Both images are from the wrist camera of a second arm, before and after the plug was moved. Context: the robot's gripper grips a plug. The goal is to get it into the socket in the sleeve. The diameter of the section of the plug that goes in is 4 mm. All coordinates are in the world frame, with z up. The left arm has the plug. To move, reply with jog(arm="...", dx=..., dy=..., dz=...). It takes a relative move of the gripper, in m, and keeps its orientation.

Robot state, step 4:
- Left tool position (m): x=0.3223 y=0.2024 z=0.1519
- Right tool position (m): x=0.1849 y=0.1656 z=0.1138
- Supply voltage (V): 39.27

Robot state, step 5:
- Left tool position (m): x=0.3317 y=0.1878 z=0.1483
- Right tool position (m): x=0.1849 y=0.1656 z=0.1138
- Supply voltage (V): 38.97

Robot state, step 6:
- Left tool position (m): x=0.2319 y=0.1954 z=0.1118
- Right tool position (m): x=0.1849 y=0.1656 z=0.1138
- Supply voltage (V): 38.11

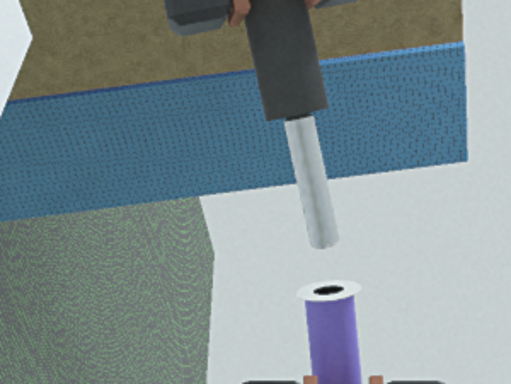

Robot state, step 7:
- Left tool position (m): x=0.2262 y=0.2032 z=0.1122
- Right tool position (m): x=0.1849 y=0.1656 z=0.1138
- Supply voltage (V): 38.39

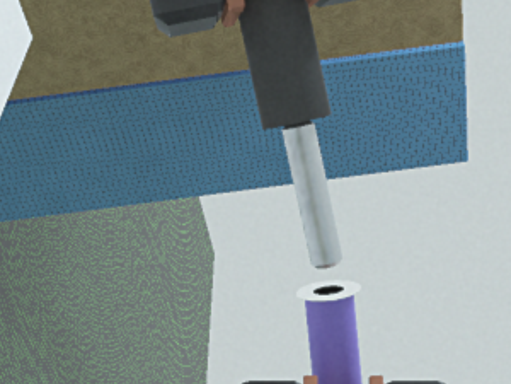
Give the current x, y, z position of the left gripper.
x=0.2262 y=0.2032 z=0.1122
